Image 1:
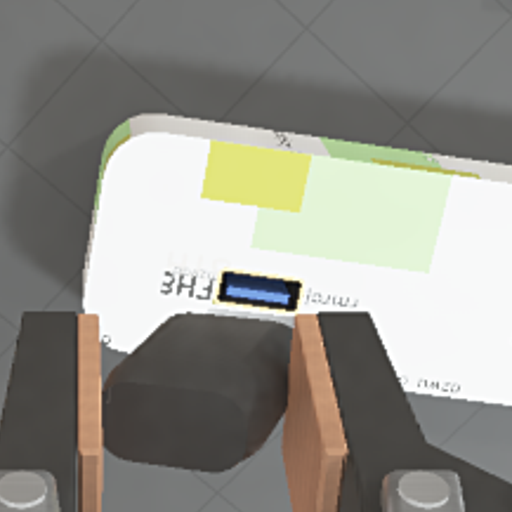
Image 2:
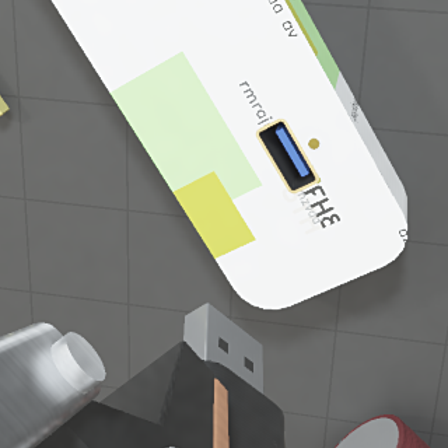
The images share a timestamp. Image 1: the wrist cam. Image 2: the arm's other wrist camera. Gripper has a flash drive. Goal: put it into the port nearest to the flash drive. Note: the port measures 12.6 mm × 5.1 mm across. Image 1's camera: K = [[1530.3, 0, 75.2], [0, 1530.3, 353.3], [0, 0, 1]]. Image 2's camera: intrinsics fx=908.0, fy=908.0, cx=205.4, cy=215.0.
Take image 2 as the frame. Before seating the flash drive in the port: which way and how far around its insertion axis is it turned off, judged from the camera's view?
counterclockwise 8°
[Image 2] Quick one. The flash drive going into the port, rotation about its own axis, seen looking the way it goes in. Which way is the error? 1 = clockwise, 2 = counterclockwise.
2
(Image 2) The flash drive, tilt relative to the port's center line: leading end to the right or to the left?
Left
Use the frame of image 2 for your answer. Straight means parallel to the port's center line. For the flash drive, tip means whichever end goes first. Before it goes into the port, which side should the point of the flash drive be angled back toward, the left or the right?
It should be angled back toward the right.
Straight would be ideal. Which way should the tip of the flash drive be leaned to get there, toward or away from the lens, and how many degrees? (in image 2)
Away from the lens, 14°
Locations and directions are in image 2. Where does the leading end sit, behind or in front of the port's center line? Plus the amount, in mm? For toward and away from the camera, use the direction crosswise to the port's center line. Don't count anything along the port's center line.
Behind, 11.4 mm
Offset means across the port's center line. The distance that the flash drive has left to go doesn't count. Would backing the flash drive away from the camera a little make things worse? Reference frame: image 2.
Yes
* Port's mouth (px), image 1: (259, 291)
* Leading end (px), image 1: (253, 328)
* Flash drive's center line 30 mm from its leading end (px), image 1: (191, 402)
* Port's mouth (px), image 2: (287, 156)
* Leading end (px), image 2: (224, 330)
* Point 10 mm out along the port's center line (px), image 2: (280, 177)
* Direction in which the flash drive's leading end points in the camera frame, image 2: [0.03, -0.66, 0.75]
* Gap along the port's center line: 42.5 mm
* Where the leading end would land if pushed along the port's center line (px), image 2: (265, 210)
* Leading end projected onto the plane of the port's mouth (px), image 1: (223, 231)
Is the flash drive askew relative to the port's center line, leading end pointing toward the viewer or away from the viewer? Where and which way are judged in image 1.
Away
